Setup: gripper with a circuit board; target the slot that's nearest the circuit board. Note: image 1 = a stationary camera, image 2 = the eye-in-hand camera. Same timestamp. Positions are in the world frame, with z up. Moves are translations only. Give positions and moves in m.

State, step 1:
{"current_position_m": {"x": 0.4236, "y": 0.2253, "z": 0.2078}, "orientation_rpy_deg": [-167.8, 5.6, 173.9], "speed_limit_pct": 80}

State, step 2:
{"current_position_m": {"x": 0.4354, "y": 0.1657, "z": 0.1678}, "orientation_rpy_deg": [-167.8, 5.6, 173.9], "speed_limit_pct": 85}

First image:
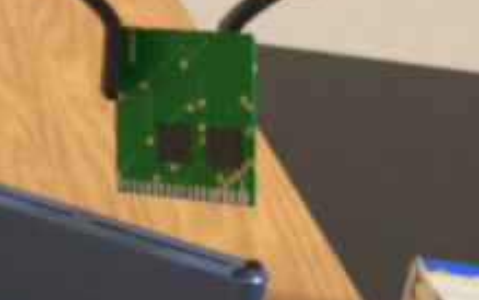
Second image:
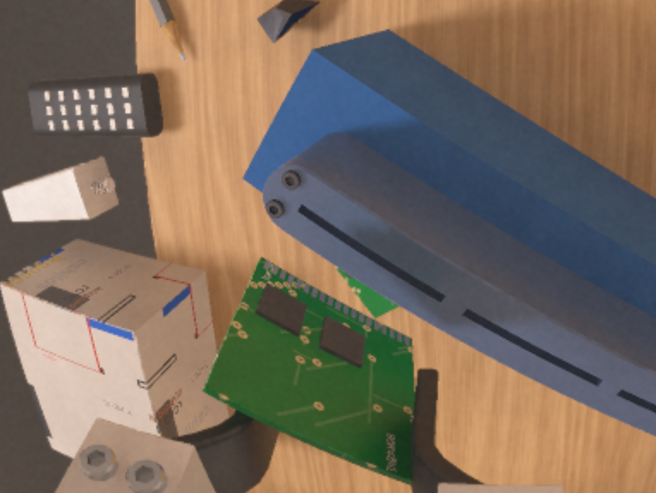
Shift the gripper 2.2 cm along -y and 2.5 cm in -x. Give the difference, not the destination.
{"x": -0.0250, "y": -0.0220, "z": 0.0000}

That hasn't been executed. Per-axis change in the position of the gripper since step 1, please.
{"x": 0.0118, "y": -0.0596, "z": -0.0400}

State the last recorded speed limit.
85%
